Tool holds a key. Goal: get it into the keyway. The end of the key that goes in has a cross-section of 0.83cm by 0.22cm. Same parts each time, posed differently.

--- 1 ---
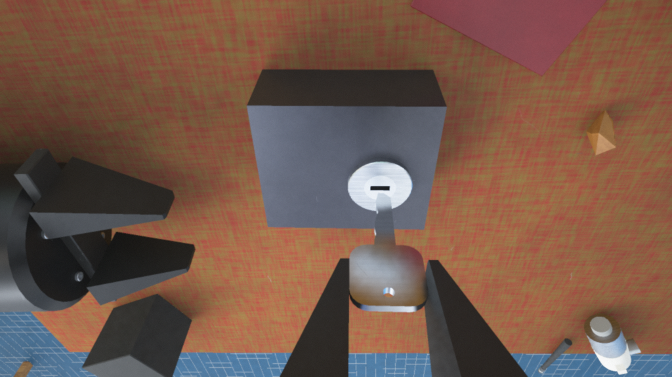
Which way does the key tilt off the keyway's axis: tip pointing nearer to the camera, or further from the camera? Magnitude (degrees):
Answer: 0.0°

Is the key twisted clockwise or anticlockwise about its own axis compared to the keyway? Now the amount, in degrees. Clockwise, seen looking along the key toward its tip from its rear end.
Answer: 0.0°

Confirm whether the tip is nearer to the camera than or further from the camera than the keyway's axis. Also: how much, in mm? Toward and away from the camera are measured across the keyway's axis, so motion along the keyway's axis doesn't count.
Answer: 0.0 mm

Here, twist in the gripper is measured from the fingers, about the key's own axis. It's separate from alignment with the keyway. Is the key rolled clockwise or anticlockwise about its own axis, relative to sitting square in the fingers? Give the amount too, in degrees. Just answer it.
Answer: 0.0°
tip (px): x=380, y=194
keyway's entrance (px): x=380, y=188

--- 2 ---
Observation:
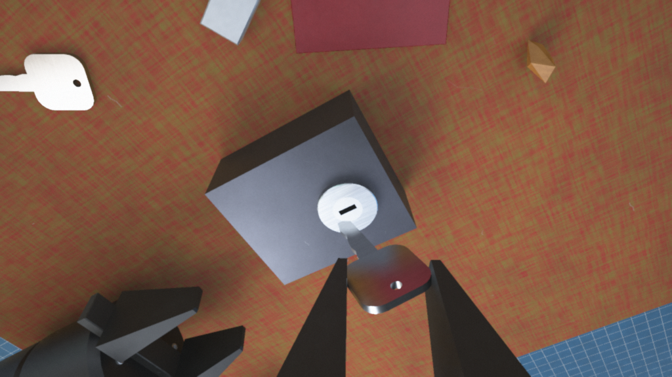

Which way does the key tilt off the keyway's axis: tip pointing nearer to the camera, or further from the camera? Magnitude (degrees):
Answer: further, 9.1°

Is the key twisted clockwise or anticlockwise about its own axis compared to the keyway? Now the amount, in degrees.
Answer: clockwise, 15.0°

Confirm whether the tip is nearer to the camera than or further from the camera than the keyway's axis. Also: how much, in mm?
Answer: nearer, 0.3 mm

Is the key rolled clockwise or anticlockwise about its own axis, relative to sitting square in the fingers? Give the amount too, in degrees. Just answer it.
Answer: anticlockwise, 15.8°
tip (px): x=340, y=223
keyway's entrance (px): x=347, y=209

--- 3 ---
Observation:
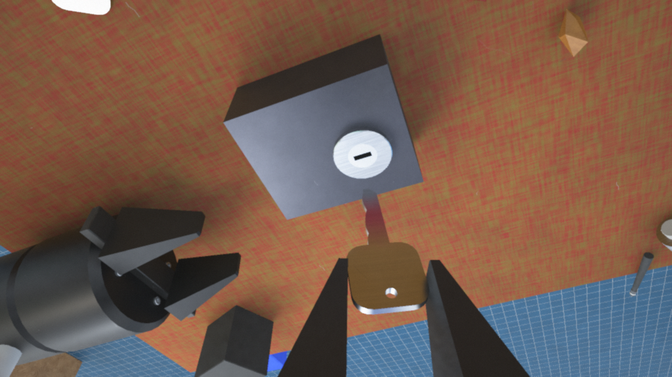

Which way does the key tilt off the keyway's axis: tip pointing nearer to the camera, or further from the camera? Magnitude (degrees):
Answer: nearer, 3.2°

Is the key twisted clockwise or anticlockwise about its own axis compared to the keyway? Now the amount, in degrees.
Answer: clockwise, 20.1°

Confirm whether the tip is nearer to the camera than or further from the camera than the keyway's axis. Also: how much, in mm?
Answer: nearer, 0.1 mm

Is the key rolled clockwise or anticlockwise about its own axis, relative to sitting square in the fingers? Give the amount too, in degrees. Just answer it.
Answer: clockwise, 0.2°
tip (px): x=365, y=190
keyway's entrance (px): x=362, y=156

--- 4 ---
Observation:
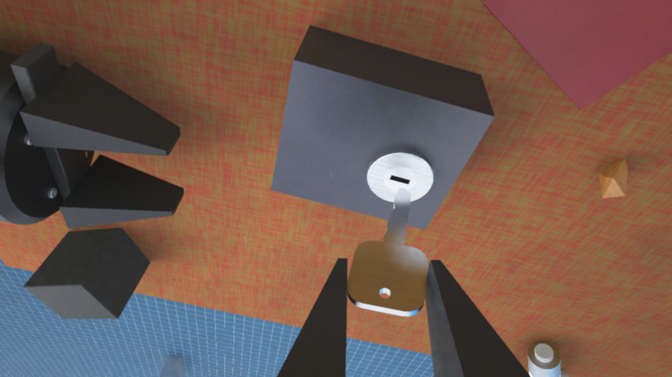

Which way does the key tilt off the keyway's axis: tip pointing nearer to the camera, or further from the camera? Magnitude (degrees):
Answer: nearer, 2.3°

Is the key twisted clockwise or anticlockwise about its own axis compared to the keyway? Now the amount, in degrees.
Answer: anticlockwise, 14.7°

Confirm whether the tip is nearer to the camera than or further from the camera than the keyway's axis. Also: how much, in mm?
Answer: further, 1.9 mm

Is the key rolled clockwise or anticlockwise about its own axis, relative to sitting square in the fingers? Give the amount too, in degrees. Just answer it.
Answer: anticlockwise, 0.7°
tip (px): x=402, y=189
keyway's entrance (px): x=400, y=179

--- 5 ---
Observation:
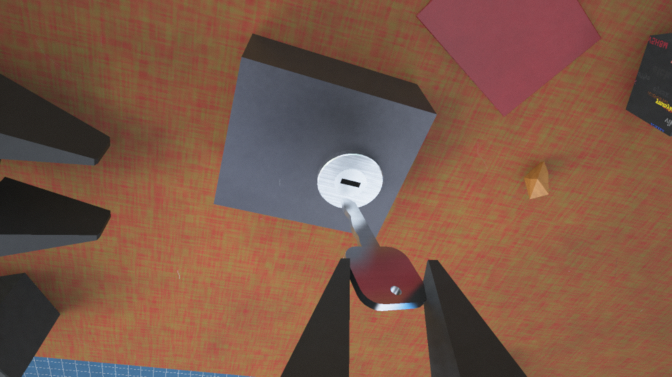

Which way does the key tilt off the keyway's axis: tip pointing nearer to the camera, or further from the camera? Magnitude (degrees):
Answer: nearer, 5.9°

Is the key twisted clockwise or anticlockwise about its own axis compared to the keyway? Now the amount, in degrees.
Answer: clockwise, 0.4°

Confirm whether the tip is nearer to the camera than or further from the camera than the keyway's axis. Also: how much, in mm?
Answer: further, 6.3 mm

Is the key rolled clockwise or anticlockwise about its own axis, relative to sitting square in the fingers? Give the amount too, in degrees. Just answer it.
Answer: clockwise, 19.8°
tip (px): x=343, y=199
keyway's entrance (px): x=350, y=182
